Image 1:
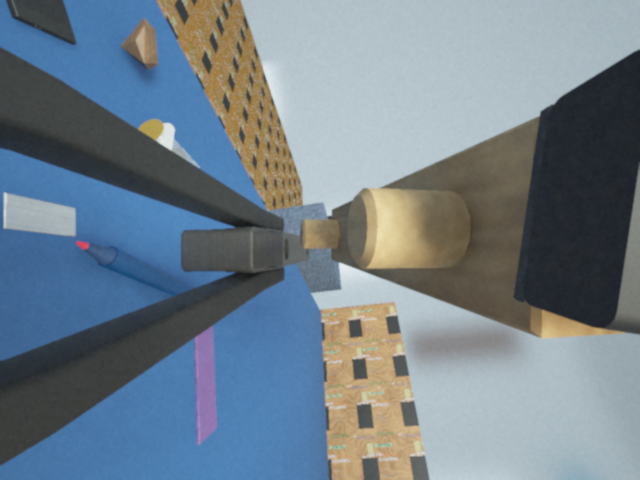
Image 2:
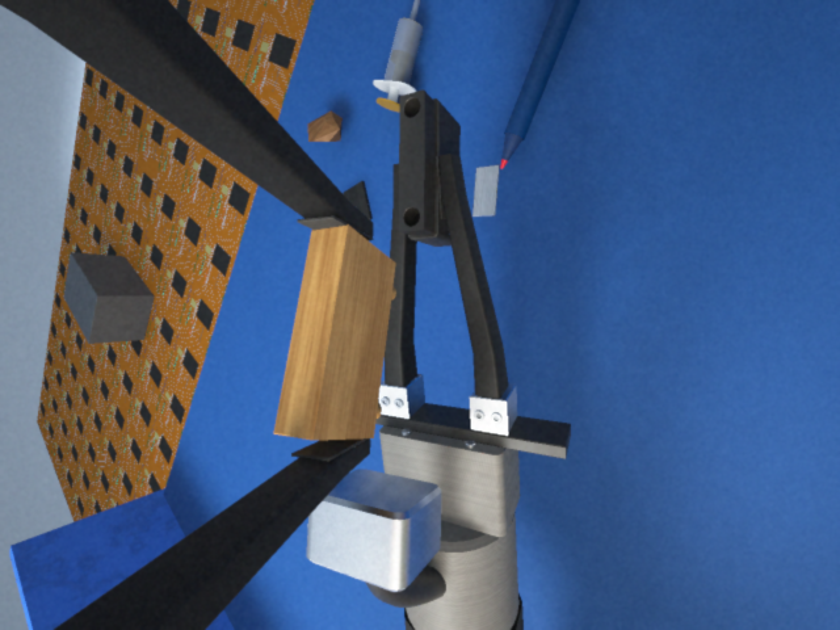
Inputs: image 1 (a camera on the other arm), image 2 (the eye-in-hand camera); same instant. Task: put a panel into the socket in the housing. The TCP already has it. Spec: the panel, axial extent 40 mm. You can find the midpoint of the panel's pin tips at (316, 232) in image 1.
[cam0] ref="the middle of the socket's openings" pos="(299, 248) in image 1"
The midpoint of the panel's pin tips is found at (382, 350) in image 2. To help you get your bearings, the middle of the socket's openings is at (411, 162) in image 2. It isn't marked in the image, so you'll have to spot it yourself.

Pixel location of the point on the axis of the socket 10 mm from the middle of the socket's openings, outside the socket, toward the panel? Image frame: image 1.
(322, 248)
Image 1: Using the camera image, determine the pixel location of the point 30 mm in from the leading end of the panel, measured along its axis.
(480, 234)
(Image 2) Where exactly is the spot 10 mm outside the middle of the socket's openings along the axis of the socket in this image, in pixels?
(399, 153)
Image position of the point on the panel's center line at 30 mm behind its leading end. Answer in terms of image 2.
(332, 332)
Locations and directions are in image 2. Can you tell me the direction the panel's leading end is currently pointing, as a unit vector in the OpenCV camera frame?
[0.42, 0.26, 0.87]
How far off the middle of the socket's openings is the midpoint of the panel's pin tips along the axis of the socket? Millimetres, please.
17.7 mm
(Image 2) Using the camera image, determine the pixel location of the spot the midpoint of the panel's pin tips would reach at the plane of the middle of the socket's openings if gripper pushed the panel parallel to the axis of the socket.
(405, 345)
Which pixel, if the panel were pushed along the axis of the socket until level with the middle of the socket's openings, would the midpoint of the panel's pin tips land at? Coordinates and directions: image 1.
(212, 234)
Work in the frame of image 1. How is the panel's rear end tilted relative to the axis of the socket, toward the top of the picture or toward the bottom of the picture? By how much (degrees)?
Down, 1°
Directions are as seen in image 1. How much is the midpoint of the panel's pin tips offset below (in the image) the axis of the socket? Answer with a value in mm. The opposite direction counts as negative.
-3.8
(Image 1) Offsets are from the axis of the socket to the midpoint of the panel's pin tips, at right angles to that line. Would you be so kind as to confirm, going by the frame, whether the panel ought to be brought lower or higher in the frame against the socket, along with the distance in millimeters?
Lower, 3.8 mm
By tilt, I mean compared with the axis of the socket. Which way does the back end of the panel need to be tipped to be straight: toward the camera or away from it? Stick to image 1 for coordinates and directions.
The back end needs to be tipped toward the camera.
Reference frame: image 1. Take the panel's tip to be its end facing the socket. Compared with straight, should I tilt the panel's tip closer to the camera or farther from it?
Farther from the camera.
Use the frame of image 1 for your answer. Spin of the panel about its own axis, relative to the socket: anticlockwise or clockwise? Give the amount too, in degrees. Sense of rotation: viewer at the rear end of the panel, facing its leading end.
Anticlockwise, 2°
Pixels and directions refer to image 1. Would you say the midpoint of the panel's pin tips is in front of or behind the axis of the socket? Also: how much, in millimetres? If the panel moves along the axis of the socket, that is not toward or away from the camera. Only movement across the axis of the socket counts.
In front, 75.2 mm
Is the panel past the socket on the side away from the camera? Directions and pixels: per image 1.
No
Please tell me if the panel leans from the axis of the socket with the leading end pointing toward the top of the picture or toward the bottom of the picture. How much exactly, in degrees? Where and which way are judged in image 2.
Down, 17°
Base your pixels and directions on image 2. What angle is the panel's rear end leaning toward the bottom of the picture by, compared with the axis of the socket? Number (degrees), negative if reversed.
-17
